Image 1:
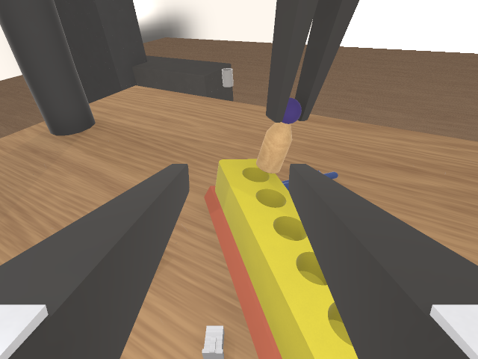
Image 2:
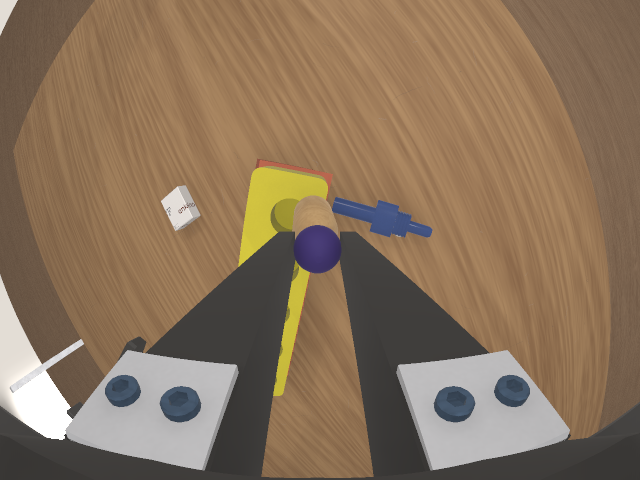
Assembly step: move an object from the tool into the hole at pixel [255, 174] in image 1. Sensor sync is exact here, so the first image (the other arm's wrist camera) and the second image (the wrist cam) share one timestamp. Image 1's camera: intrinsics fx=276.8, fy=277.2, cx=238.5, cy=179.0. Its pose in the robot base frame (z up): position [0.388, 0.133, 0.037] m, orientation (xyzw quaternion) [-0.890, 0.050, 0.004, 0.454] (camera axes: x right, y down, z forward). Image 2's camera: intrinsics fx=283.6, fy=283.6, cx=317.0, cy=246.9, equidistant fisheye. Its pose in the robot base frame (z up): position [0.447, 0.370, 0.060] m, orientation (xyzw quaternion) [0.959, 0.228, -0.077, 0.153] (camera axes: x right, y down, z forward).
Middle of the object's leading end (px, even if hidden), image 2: [313, 213]
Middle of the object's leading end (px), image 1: [268, 166]
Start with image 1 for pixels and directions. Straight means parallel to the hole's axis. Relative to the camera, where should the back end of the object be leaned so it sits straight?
Away from the camera
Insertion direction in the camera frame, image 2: [0.00, -0.31, 0.95]
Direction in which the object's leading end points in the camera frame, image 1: [-0.24, 0.79, 0.56]
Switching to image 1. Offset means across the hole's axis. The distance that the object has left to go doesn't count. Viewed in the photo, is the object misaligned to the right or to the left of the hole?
Right
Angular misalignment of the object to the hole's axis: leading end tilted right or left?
Left
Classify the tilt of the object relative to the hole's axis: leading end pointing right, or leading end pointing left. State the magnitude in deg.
Left, 5 degrees
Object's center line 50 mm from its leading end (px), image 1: [287, 113]
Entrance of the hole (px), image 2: [289, 217]
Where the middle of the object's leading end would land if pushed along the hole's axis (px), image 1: [267, 170]
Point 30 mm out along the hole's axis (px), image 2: [284, 230]
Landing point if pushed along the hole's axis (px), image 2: [313, 212]
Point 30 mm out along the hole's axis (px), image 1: [263, 142]
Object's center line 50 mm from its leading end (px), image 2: [317, 247]
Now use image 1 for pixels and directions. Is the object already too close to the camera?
No
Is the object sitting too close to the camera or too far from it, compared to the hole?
Too far
